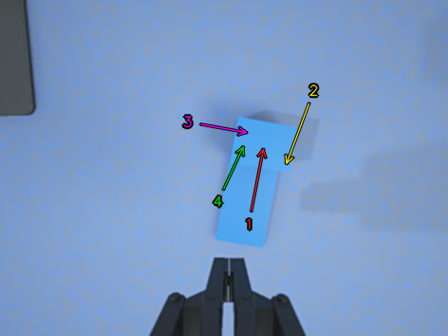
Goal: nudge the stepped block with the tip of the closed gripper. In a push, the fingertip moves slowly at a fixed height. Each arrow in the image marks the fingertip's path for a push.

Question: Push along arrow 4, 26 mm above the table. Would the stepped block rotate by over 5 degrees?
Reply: Yes.
